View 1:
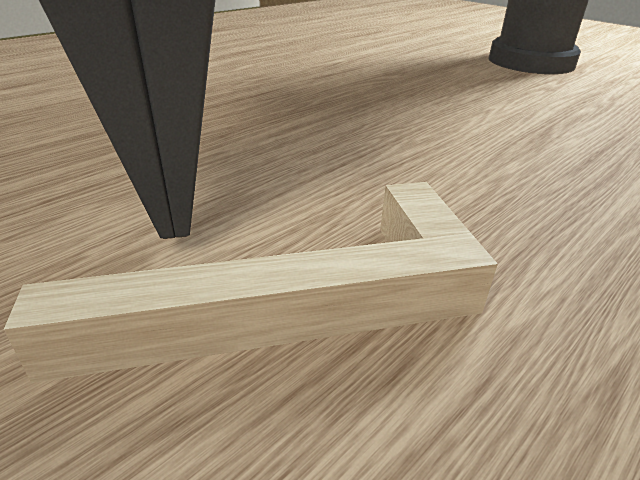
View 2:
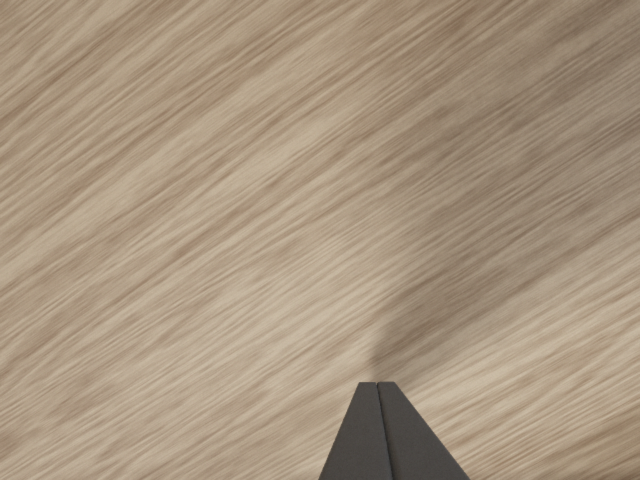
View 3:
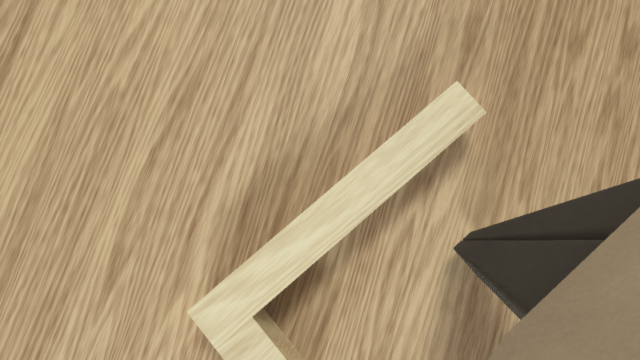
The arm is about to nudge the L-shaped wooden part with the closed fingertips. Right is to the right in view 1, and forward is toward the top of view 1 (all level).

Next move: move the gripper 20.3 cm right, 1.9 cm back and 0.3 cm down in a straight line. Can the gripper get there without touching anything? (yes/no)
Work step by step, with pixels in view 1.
Path of the gripper's tip: (175, 229) to (637, 270)
Height above the table: 1.0 cm to 0.7 cm
After 9.3 cm, a finger hits the L-shaped wooden part at (398, 203).
Answer: no
